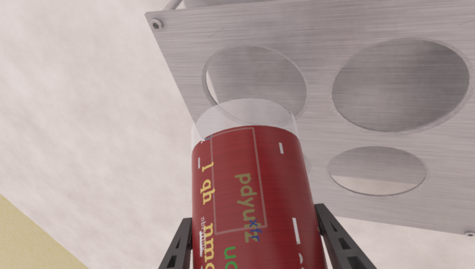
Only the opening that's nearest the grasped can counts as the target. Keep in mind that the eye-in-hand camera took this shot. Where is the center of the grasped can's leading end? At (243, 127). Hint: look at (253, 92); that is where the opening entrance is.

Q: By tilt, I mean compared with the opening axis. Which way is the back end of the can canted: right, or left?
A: It's canted right.

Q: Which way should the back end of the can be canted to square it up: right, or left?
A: It should be canted left.

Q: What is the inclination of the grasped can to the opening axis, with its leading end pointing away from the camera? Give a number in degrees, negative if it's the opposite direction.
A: -5.1

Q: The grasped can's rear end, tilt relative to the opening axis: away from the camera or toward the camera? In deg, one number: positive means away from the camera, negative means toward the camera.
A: 5.1

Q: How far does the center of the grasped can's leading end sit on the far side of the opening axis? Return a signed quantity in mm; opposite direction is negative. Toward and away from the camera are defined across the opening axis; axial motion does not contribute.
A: 3

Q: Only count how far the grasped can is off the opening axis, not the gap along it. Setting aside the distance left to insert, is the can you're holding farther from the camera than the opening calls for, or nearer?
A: Farther
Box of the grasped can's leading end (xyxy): [195, 98, 290, 149]
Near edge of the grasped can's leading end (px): (254, 98)
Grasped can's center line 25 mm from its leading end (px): (248, 169)
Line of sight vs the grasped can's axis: 58.9 degrees
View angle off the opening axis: 44.0 degrees
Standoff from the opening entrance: 25 mm
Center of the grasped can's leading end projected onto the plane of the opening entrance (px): (253, 96)
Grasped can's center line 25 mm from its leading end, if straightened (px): (230, 164)
